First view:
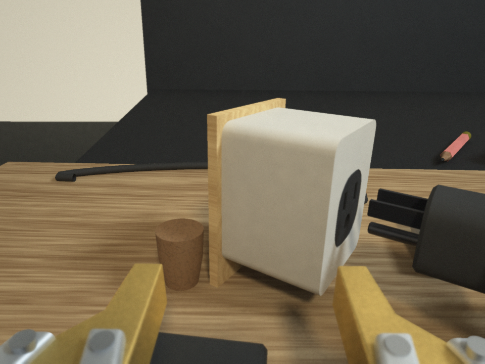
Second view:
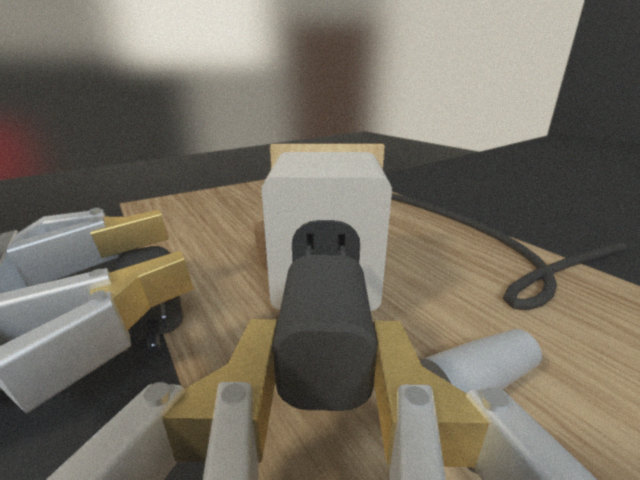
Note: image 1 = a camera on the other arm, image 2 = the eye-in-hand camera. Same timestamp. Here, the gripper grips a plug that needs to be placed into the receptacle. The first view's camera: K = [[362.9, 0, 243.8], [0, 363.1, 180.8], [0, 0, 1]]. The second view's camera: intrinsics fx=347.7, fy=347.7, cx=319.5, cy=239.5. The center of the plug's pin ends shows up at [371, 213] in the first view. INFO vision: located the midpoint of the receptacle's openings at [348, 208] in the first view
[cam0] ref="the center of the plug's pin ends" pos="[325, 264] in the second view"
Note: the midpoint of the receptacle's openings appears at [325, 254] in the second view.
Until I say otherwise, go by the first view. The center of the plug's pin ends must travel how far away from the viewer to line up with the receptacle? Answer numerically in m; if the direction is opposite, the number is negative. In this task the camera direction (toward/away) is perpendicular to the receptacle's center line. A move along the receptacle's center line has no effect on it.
0.000

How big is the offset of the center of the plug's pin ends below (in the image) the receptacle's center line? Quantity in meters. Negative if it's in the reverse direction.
0.000
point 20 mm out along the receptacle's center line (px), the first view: [401, 222]
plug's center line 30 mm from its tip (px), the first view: [459, 236]
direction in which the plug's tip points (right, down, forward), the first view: [-0.84, -0.21, 0.50]
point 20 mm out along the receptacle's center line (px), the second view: [325, 280]
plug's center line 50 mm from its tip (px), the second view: [324, 360]
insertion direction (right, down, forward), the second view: [0.02, -0.44, 0.90]
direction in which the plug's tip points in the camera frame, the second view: [0.02, -0.44, 0.90]
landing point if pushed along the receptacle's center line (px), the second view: [325, 253]
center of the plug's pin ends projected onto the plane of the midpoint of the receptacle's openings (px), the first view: [348, 207]

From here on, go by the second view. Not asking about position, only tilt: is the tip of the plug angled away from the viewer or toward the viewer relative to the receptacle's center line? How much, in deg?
0°
